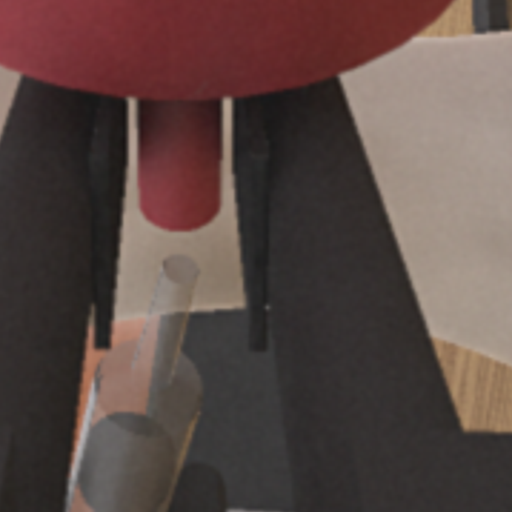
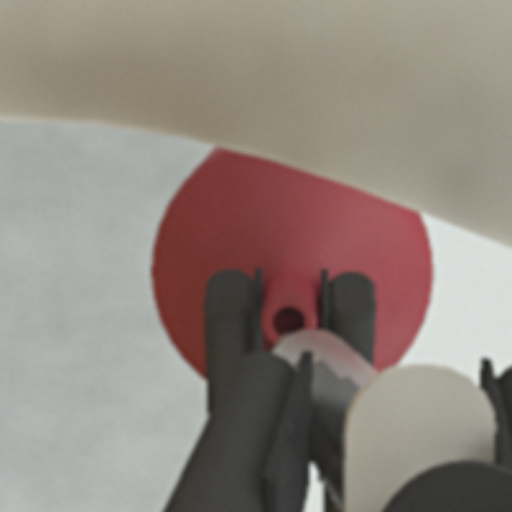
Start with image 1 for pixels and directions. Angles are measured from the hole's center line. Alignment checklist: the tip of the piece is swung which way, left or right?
right
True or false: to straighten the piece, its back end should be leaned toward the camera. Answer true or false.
true
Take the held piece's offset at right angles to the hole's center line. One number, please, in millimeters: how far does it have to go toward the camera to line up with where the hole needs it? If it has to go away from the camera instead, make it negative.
-2.3 mm
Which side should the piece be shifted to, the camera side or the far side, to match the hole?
The far side, 2.3 mm.
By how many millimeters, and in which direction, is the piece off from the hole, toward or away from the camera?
2.3 mm toward the camera
